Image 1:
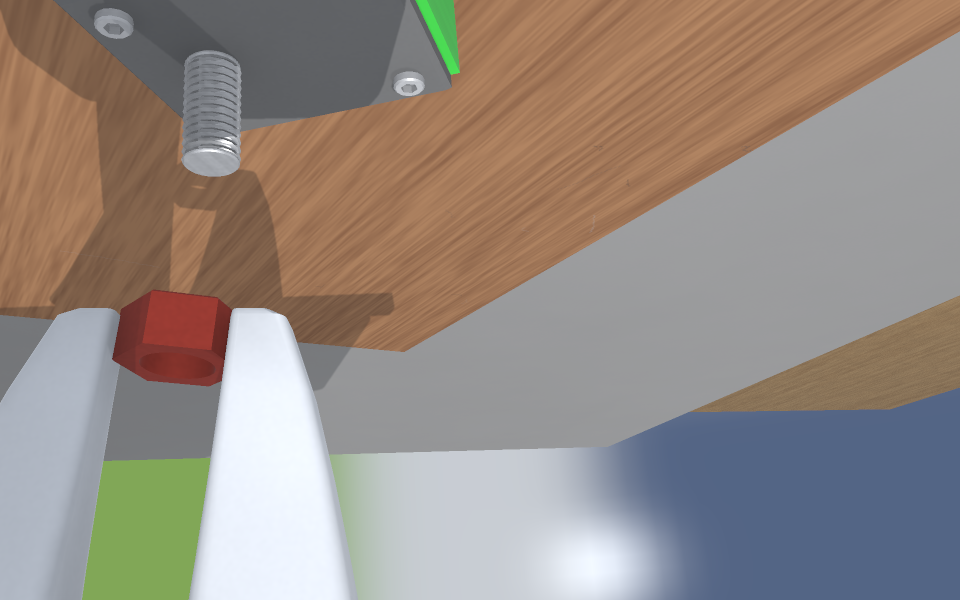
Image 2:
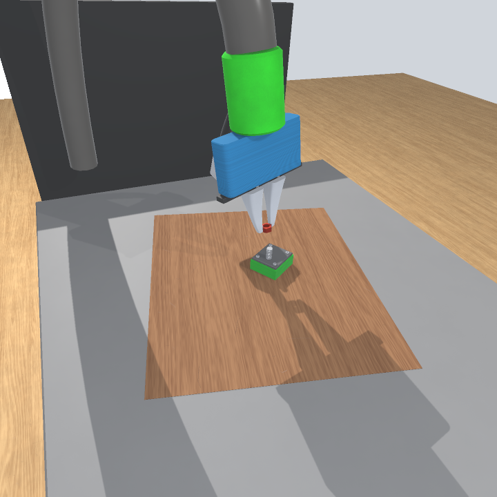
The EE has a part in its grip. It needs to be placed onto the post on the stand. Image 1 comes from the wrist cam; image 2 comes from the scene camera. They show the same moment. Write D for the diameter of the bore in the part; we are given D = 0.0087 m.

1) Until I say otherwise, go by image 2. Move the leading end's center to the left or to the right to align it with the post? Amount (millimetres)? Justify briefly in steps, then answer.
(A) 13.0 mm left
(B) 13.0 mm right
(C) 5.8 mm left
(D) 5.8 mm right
Leading end at (266, 230), post at (269, 248)
Gap along the axis ≈ 24.4 mm
Pushed straight on, it lands at (265, 245)
Its miss has a component of 4.4 px to the left
Scale that way ≈ 0.76 px/mm
Offset = 4.4 / 0.76 = 5.8 mm
Final answer: D
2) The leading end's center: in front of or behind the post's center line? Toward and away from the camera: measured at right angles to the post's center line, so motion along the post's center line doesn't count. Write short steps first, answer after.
Image 2: leading end at (266, 230), post at (269, 248)
Image 1: leading end at (185, 313), post at (211, 164)
Let g be the gap along the axis, d the offset away from image 2's camera, and s the offset to the right in image 2
s ≈ -5.8 mm
In image 2 it looks 22.6 mm out along the axis: 0.82 g + 0.58 d = 22.6
In image 1 it looks 18.2 mm out along the axis: 0.88 g - 0.41 d + 0.24 s = 18.2
Solving: g = 24.4 mm, d = 4.5 mm
Final answer: Behind
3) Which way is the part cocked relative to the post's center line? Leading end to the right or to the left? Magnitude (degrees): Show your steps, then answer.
Leading end at (266, 230)
10 mm back along its center line: (266, 223)
If it were straight, that would be at (267, 223)
The difference has a component of 1.0 px to the left
At about 0.79 px/mm, that's 1.0 / 0.79 = 1.3 mm
Its rear end leans asin(1.3 / 10) = 7° that way, so its leading end points to the right
Final answer: 7 degrees right
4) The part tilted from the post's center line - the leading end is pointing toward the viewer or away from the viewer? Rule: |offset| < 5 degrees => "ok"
ok
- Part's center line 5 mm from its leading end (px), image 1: (179, 352)
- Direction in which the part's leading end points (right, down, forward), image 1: [0.00, -0.91, 0.42]
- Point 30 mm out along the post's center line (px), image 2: (271, 229)
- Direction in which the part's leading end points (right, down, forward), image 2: [0.09, 0.82, 0.56]
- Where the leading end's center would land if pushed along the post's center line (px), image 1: (190, 137)
